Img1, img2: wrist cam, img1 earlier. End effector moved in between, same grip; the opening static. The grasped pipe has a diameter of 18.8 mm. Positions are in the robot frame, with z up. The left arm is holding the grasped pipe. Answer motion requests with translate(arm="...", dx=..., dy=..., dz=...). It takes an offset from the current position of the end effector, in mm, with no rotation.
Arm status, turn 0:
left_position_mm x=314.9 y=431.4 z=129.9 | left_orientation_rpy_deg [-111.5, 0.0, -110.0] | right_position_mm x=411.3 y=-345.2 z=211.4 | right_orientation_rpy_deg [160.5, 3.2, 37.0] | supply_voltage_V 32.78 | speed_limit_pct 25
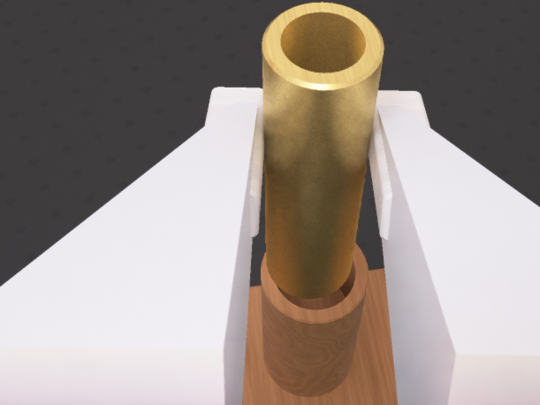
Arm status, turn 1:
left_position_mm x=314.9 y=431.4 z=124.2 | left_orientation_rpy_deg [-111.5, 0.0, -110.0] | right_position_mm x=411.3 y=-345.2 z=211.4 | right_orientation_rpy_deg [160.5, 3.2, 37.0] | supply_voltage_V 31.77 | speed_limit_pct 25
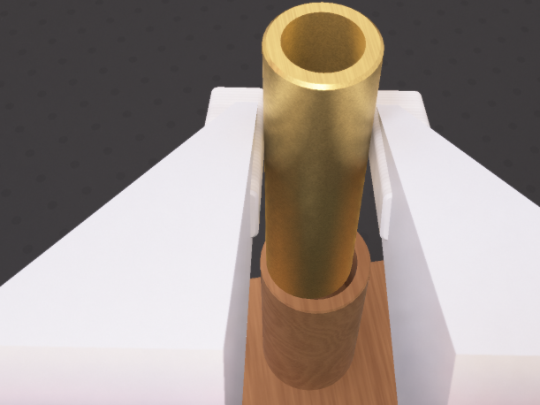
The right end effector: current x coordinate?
411.3
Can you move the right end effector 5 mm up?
translate(arm="right", dx=0.0, dy=0.0, dz=5.0)
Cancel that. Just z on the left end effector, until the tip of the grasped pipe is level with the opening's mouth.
translate(arm="left", dx=0.0, dy=0.0, dz=-16.1)
